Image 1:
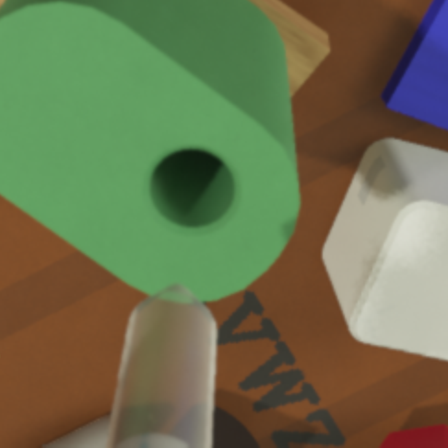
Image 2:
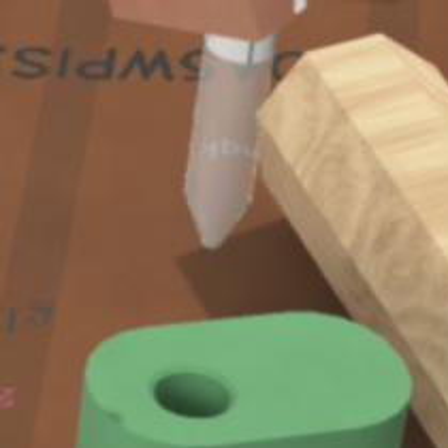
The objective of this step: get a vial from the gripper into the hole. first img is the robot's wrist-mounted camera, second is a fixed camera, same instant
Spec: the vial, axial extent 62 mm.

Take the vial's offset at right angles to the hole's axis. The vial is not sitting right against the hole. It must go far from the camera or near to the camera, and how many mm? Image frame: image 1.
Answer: Near to the camera, by 1 mm.

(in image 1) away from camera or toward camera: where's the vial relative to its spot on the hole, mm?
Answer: away from camera, 1 mm

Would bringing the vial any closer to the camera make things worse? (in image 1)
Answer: No
